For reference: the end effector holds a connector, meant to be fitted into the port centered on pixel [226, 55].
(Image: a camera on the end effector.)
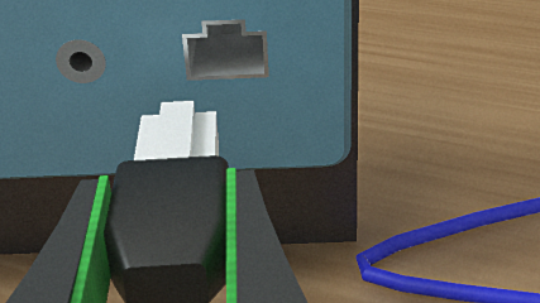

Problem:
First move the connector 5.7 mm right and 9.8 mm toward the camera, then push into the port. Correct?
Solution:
Not yet. Swing the connector's rear end 2° left, pivoting on its tip. Then make that move, and slide it straight in.

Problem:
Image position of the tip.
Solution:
x=180, y=130

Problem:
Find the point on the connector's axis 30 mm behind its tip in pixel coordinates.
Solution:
x=168, y=261

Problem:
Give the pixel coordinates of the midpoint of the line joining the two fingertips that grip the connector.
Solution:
x=171, y=202

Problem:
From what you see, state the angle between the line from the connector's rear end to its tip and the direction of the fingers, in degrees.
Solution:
0°

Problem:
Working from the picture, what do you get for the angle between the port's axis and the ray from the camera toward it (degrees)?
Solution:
28°

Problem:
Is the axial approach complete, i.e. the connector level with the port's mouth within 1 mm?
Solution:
No

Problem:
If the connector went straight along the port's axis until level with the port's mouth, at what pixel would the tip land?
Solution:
x=185, y=102
